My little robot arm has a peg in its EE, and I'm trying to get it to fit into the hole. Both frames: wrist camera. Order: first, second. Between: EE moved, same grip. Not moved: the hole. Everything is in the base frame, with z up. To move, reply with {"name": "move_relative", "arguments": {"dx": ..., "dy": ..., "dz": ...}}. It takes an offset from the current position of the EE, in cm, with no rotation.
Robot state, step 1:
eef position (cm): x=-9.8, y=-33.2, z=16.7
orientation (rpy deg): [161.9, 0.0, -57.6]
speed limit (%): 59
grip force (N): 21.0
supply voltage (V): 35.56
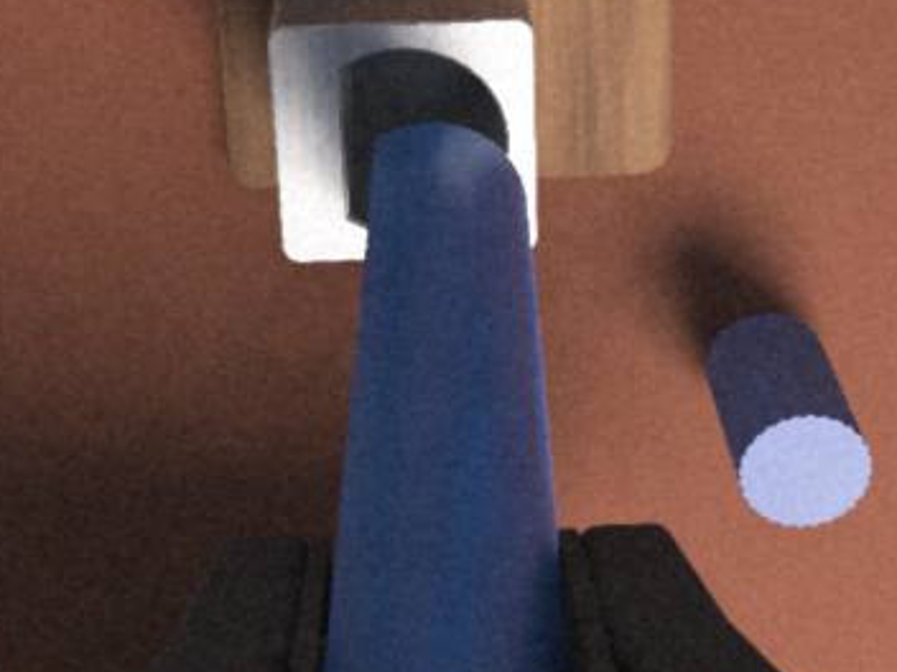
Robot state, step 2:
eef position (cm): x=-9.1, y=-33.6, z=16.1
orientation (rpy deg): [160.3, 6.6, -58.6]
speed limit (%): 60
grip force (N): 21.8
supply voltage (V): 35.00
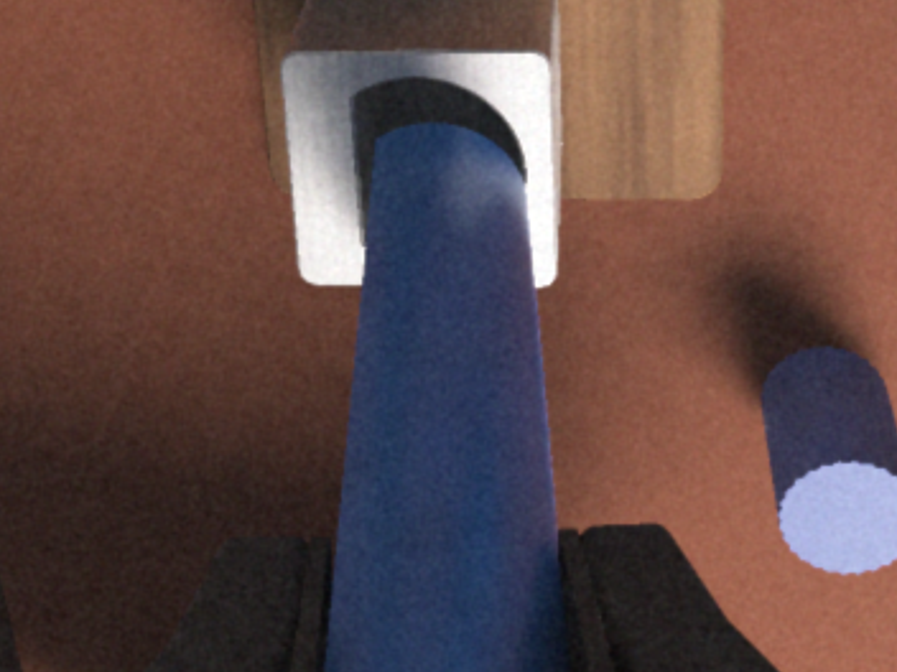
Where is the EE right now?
x=-9.1, y=-33.6, z=16.1
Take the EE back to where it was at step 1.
{"name": "move_relative", "arguments": {"dx": -0.7, "dy": 0.4, "dz": 0.6}}
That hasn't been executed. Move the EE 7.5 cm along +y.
{"name": "move_relative", "arguments": {"dx": 0.0, "dy": 7.5, "dz": 0.0}}
